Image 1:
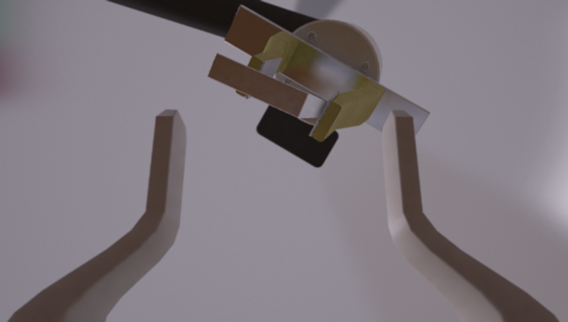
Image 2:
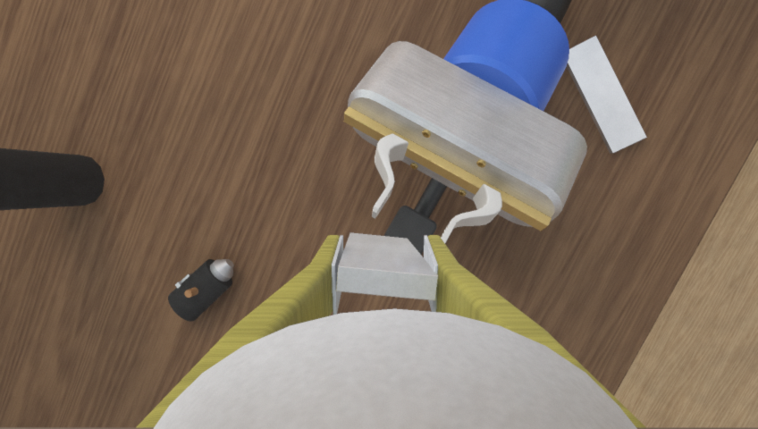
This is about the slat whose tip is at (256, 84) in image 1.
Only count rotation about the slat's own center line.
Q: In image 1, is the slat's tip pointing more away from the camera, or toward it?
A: Toward
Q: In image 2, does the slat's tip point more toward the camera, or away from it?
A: Away
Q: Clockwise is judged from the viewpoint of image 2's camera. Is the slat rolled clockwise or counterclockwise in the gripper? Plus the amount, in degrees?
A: 6° clockwise
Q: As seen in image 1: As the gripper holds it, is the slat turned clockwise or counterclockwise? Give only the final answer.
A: Counterclockwise
